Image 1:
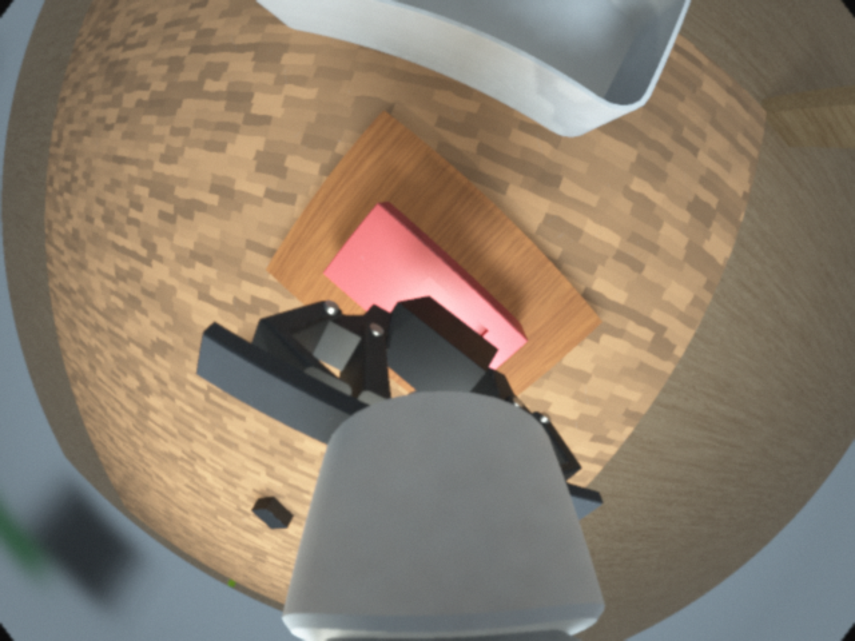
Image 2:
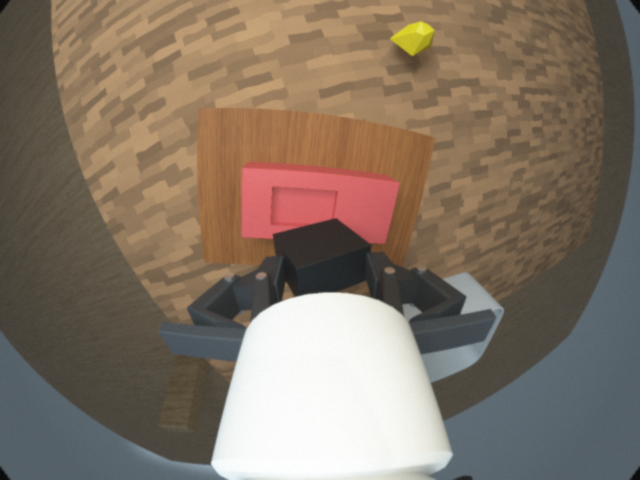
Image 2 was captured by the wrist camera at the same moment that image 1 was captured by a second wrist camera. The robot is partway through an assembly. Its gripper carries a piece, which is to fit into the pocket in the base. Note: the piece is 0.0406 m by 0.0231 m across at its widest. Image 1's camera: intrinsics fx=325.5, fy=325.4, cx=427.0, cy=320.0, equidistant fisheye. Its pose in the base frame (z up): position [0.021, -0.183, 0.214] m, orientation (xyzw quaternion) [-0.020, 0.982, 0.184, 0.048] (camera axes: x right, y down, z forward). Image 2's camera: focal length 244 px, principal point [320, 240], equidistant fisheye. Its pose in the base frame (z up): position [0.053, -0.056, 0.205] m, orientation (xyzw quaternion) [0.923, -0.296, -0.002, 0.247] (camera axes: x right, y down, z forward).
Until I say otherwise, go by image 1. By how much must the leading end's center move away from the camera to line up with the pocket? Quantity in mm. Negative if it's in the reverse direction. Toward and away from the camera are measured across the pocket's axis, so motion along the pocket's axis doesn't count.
6.2
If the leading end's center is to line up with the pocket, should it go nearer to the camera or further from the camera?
Further
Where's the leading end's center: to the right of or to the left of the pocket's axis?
Right
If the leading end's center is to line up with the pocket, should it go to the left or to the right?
Left
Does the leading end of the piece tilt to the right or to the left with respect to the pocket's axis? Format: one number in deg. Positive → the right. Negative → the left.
14.9
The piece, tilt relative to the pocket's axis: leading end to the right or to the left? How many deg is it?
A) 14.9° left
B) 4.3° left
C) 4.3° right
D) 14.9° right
D
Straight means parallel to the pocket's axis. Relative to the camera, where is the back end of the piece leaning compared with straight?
Toward the camera
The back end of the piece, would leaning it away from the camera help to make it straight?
Yes
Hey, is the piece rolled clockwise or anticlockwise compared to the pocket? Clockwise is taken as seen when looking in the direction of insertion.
Anticlockwise
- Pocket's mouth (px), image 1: [442, 321]
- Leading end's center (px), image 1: [449, 341]
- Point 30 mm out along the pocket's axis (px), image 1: [438, 343]
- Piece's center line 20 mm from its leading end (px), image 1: [436, 350]
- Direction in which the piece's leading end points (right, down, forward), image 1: [0.33, -0.14, 0.93]
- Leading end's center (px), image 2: [306, 242]
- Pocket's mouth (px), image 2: [303, 208]
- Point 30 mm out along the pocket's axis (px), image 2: [307, 224]
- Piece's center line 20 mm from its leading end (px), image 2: [321, 259]
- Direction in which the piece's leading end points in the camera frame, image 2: [-0.45, -0.45, 0.77]
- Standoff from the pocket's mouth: 38.6 mm
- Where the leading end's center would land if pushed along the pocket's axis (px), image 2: [301, 218]
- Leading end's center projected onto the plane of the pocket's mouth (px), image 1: [452, 313]
